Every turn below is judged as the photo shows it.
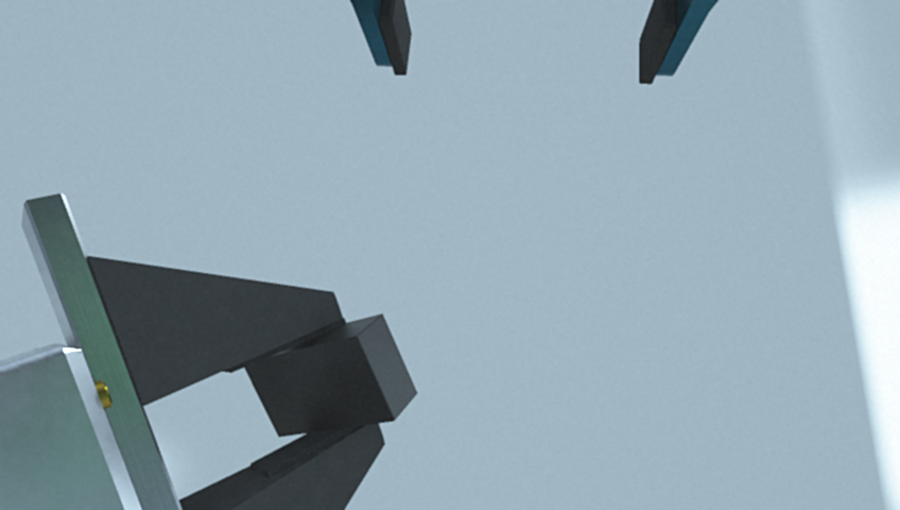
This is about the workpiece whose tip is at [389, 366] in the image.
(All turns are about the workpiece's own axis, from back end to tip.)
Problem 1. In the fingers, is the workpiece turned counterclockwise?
Yes
